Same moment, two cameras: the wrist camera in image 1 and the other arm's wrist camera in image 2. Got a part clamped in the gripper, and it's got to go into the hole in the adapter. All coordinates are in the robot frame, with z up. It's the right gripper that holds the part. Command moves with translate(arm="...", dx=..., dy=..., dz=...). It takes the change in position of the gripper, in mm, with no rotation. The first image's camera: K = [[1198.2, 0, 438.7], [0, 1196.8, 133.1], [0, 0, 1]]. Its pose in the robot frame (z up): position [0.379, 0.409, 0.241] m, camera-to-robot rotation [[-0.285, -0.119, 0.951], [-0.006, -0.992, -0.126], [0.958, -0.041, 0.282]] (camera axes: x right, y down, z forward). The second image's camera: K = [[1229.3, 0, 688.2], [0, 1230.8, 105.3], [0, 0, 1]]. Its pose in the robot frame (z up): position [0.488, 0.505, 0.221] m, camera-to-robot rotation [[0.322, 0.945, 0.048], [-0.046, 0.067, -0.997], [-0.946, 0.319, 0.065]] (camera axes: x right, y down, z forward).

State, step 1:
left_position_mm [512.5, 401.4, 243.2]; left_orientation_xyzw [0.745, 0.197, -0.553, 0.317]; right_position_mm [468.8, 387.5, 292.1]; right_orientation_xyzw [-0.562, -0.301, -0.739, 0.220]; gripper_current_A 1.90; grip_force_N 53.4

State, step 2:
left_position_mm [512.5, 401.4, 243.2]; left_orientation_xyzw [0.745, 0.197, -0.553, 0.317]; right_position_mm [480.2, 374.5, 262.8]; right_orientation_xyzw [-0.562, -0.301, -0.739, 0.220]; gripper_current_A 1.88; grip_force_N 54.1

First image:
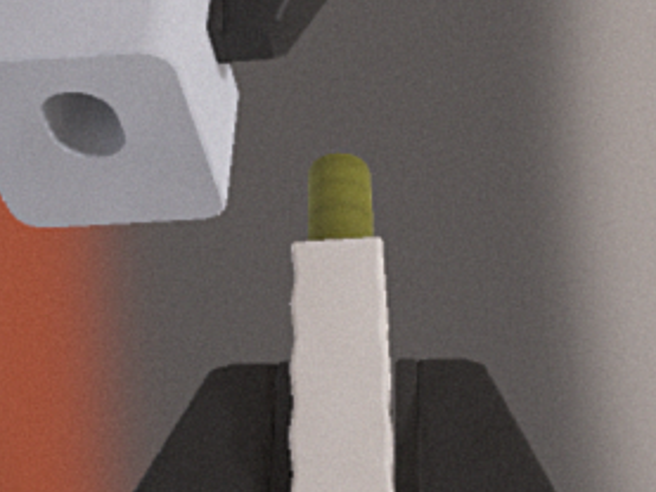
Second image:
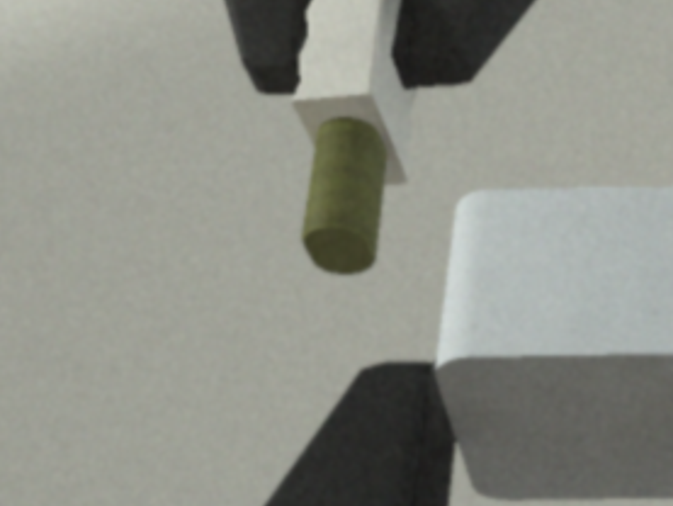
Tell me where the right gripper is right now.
[480.2, 374.5, 262.8]

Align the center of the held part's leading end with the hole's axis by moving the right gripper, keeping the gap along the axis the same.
translate(arm="right", dx=4.1, dy=2.8, dz=-25.3)

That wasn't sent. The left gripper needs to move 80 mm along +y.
translate(arm="left", dx=0.0, dy=80.0, dz=0.0)
